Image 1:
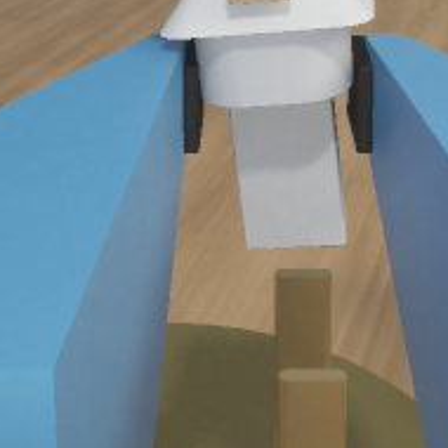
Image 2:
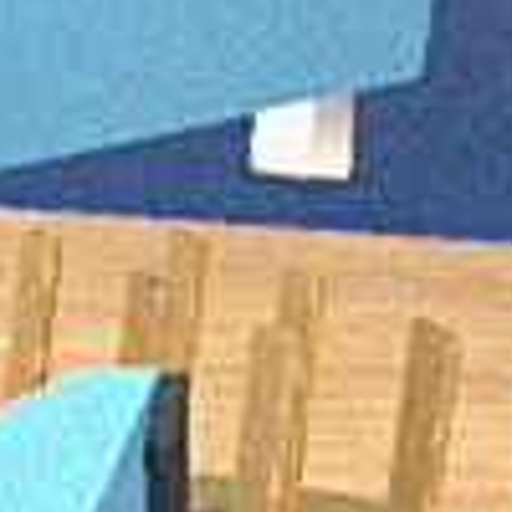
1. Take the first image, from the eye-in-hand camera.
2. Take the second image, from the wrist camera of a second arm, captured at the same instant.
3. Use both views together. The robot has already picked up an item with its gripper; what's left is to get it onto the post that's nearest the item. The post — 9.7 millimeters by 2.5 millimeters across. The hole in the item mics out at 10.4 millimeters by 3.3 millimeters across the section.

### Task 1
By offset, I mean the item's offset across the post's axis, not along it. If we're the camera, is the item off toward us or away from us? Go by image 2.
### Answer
away from us
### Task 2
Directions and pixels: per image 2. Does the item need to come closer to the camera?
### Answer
Yes.
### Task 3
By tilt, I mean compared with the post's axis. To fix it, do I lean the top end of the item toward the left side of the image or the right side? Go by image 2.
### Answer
Right side
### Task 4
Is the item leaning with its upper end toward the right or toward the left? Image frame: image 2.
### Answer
Its upper end is leaning toward the left.
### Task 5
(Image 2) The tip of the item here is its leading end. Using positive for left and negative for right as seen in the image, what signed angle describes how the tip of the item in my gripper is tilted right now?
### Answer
-4°
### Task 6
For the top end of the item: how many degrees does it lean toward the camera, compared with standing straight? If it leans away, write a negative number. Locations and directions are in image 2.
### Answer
-5°
